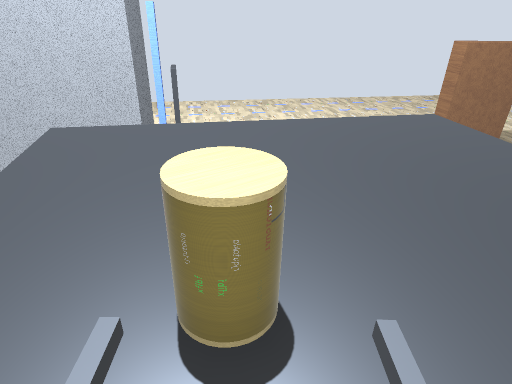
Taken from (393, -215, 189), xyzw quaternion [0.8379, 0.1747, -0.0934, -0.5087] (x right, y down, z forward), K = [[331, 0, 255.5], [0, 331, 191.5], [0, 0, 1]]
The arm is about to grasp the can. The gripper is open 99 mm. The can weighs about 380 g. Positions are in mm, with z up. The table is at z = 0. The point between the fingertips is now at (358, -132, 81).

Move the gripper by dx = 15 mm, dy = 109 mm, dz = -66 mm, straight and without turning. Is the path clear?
No
